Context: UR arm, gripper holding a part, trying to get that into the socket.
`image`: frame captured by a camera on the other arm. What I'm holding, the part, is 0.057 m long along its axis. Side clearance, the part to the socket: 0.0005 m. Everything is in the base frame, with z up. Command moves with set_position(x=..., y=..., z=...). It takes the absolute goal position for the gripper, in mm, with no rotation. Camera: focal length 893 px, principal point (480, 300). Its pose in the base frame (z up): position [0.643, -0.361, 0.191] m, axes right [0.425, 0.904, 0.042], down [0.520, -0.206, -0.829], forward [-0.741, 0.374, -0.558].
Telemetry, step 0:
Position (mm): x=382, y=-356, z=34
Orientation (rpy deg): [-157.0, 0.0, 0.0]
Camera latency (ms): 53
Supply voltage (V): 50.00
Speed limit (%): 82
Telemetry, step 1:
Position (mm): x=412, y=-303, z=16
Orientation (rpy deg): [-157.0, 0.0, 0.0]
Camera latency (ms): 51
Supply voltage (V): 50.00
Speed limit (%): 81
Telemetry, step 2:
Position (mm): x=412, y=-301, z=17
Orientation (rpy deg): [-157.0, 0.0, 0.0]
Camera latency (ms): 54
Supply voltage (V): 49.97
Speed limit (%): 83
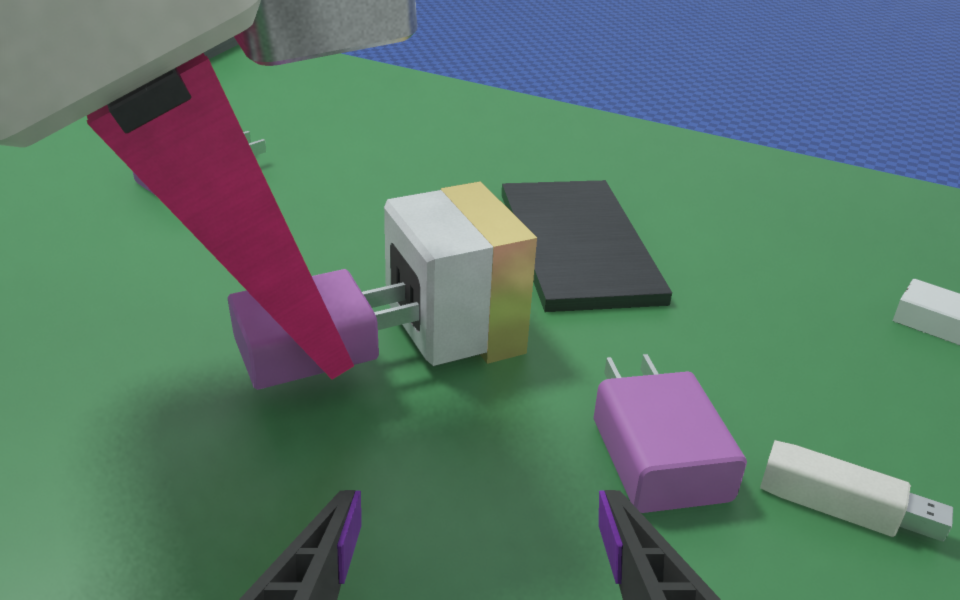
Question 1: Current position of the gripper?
x=412, y=-301, z=17
